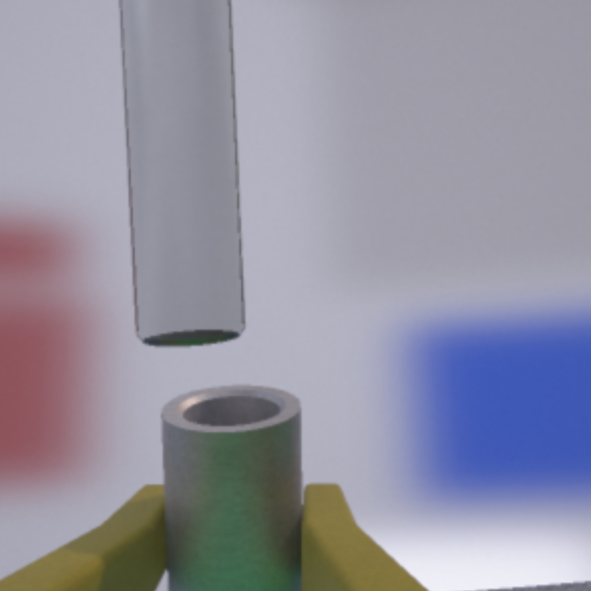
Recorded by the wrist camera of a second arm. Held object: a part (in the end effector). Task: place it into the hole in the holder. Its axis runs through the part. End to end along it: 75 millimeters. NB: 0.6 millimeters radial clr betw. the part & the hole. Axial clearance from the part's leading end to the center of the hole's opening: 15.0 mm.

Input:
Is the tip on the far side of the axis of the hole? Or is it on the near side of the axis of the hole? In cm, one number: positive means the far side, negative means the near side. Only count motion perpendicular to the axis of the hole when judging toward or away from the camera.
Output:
-1.67
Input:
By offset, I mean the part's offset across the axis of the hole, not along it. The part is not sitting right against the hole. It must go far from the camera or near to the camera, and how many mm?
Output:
Far from the camera, by 16.7 mm.
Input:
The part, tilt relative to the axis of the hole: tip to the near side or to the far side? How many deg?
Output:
4.3° to the near side
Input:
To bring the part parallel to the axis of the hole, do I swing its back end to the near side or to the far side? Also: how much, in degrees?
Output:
4.3° to the near side
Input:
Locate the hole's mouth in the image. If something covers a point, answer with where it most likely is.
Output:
[231, 406]
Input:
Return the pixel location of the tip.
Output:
[191, 337]
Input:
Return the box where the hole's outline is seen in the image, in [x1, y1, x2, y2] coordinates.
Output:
[182, 391, 280, 424]
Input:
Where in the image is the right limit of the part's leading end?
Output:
[240, 334]
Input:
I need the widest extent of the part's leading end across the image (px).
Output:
99
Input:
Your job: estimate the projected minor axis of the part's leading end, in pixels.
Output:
16
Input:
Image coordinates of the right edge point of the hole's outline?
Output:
[280, 403]
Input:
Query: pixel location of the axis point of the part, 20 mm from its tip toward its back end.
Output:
[184, 177]
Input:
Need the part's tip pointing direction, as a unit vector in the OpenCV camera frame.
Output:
[0.04, 1.00, 0.04]
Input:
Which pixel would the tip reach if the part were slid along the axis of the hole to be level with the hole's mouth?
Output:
[195, 452]
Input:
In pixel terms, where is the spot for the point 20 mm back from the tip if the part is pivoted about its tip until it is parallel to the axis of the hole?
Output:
[186, 177]
